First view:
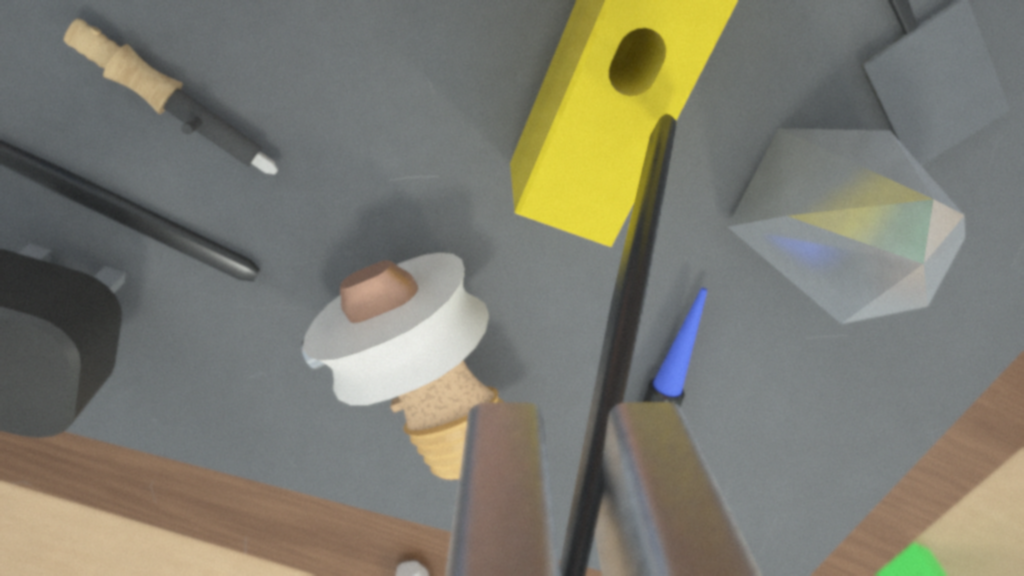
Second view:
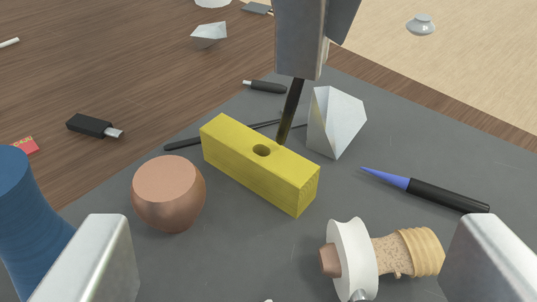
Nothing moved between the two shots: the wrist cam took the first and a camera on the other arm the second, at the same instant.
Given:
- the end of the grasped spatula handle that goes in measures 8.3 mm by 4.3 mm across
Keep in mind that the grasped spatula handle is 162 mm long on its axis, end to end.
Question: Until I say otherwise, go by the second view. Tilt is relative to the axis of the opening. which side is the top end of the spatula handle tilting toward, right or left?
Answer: right
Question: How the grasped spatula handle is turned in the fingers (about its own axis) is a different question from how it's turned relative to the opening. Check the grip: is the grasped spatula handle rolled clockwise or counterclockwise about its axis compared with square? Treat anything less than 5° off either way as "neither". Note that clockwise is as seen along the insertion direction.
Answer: clockwise
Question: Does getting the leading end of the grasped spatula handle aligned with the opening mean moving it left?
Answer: yes
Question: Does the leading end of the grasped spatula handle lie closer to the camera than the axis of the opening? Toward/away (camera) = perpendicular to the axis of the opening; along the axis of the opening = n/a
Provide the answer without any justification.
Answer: no
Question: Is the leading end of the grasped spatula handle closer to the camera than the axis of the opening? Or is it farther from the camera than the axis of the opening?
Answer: farther
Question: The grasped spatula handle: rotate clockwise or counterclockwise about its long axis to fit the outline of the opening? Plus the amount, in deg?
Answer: 2° clockwise
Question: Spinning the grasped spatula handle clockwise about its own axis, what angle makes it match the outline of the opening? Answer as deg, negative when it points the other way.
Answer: 2
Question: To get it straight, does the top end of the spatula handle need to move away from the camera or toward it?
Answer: Away
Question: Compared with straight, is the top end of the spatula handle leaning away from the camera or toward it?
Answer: Toward
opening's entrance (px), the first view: (637, 62)
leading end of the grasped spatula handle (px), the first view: (664, 123)
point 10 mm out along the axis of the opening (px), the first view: (646, 72)
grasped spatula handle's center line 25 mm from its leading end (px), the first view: (652, 179)
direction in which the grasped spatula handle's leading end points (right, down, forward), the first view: [0.25, -0.63, 0.73]
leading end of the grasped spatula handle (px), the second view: (279, 143)
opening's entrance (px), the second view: (261, 150)
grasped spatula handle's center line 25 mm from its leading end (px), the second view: (284, 127)
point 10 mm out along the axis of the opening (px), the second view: (261, 140)
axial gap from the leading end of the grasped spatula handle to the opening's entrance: 5 mm
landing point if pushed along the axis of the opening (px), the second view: (279, 148)
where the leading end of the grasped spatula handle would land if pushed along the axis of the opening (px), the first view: (659, 116)
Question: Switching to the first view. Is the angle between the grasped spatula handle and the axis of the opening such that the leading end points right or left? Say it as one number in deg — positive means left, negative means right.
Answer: -17
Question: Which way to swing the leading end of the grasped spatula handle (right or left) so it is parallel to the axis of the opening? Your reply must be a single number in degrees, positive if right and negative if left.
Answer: -17
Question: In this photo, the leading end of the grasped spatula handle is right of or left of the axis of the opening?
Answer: right
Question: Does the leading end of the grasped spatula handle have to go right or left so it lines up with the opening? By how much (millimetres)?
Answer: 6 mm left
